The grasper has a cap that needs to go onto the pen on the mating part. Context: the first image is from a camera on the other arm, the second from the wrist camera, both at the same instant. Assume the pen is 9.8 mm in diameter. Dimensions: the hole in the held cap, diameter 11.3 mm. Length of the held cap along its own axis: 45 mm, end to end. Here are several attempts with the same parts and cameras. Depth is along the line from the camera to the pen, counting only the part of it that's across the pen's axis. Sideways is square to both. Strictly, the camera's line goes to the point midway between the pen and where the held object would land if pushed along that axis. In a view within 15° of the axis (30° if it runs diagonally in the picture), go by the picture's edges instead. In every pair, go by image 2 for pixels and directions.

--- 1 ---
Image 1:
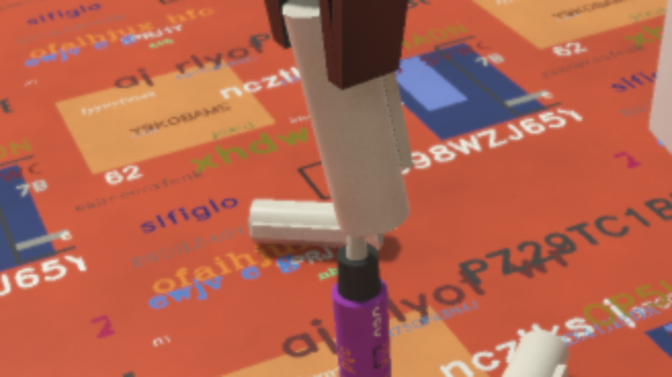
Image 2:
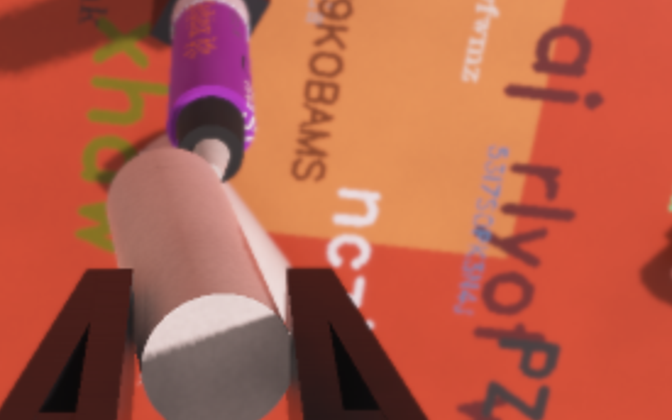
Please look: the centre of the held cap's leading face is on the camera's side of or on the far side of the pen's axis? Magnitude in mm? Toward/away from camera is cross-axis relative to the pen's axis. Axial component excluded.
far side, 2 mm
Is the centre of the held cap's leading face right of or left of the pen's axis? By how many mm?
left, 6 mm
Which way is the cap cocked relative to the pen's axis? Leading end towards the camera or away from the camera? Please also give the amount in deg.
away, 6°
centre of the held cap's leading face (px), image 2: (165, 203)
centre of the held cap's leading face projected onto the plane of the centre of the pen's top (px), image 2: (167, 184)

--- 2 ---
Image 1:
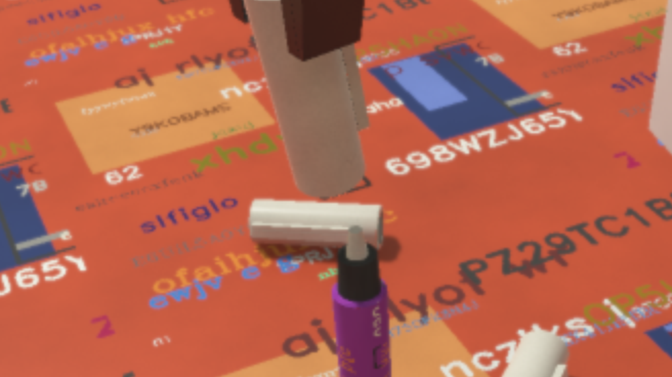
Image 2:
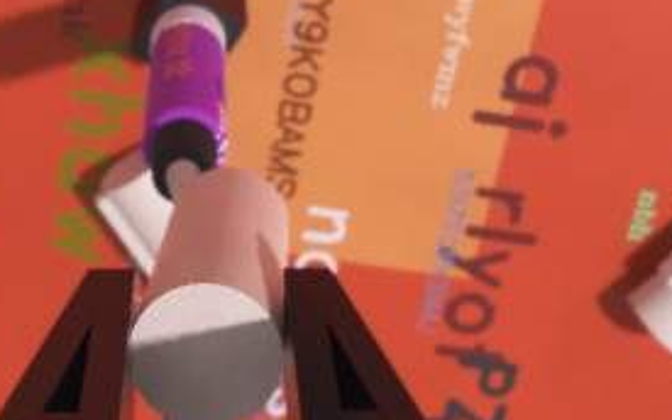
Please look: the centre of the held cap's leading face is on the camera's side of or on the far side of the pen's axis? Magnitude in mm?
camera's side, 1 mm
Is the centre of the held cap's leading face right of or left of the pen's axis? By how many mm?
right, 6 mm
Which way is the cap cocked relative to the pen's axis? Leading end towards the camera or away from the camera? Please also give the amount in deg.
away, 10°
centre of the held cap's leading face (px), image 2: (229, 223)
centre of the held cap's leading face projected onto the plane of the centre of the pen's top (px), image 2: (228, 186)

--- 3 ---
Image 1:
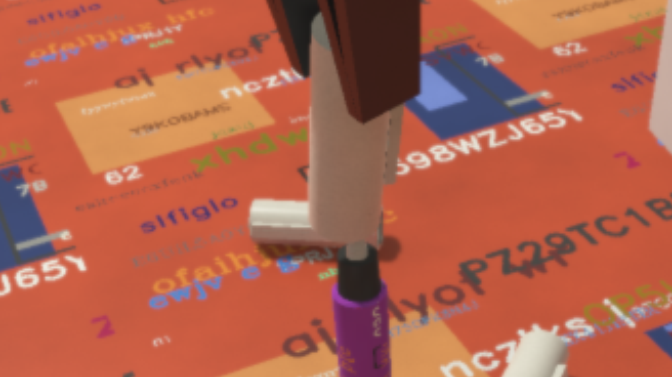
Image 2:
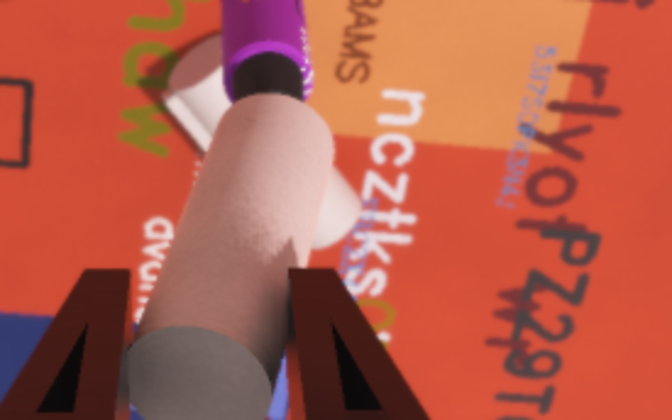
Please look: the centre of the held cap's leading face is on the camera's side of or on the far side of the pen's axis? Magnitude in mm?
camera's side, 2 mm
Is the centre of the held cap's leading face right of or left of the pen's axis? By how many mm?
0 mm
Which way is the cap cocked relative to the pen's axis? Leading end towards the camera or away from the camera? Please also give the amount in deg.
away, 1°
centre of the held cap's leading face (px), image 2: (274, 144)
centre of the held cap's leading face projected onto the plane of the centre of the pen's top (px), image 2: (273, 127)

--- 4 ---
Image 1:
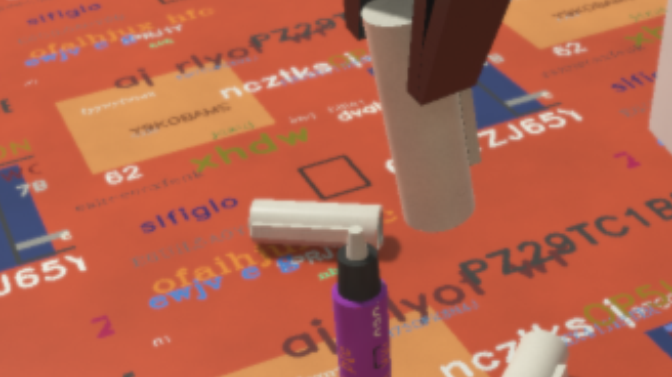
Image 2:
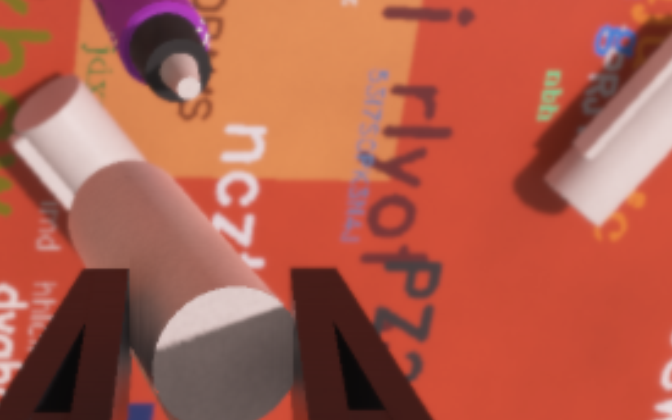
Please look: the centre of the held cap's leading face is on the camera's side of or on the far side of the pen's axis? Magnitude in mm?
far side, 11 mm
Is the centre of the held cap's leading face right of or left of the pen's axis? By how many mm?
left, 14 mm
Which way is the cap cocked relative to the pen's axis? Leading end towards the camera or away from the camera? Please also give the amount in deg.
away, 6°
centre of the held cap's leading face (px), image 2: (126, 216)
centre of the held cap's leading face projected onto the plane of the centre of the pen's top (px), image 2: (122, 206)

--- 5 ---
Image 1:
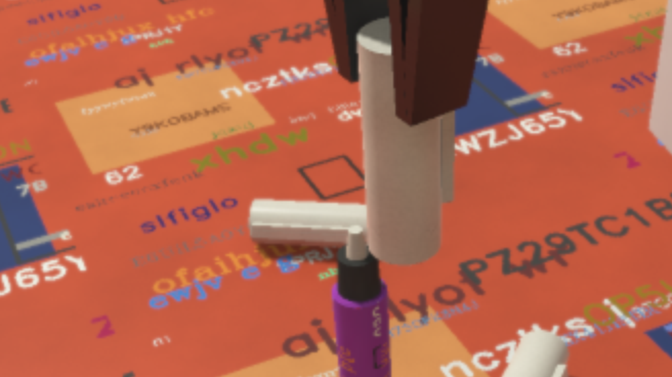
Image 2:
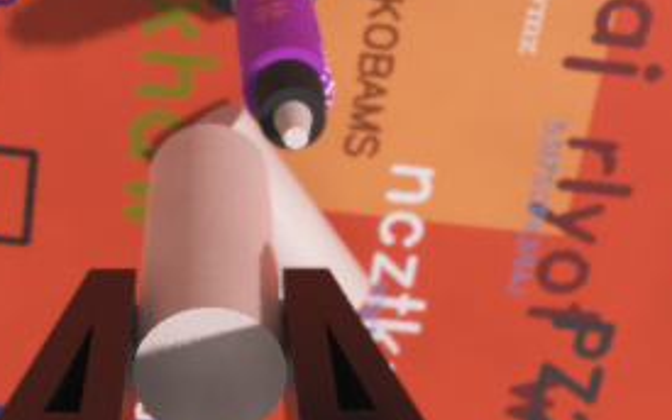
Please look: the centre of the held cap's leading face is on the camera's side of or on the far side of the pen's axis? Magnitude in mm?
far side, 4 mm
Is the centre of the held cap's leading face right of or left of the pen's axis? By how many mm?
left, 11 mm
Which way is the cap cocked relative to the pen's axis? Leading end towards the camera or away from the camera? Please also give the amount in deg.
0°
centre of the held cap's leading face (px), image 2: (209, 177)
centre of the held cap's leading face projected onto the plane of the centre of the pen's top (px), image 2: (209, 176)
